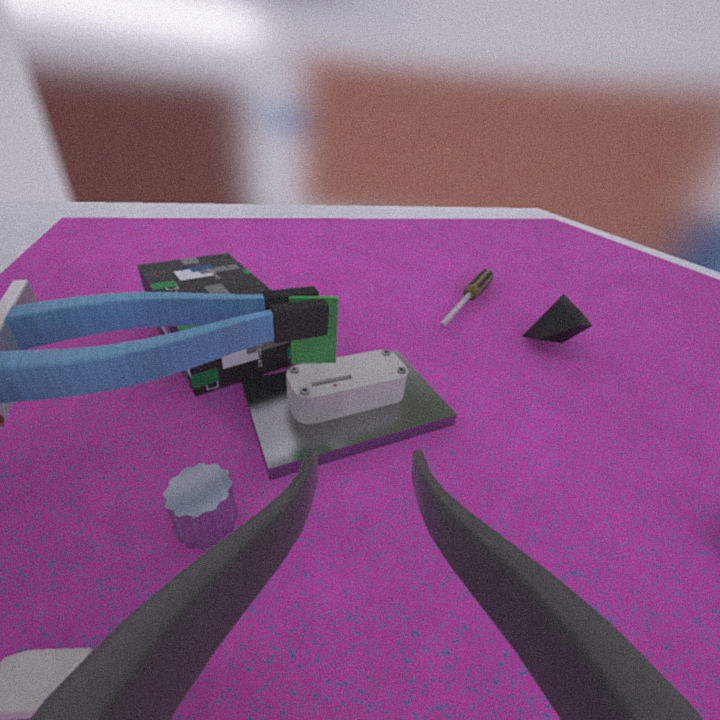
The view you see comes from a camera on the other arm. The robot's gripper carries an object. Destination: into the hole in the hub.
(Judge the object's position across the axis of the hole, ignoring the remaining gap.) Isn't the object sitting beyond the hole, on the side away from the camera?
No
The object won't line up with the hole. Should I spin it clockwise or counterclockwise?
Spin it 16° counterclockwise.
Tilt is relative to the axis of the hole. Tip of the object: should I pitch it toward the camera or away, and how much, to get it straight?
Away, 3°
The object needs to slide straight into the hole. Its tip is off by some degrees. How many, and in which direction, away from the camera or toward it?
3 degrees, toward the camera.
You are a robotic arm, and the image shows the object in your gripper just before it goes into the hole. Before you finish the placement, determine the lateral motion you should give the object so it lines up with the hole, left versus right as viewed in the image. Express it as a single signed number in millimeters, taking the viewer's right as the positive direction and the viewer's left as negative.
+10 mm
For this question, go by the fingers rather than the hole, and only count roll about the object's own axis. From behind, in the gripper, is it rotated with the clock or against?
with
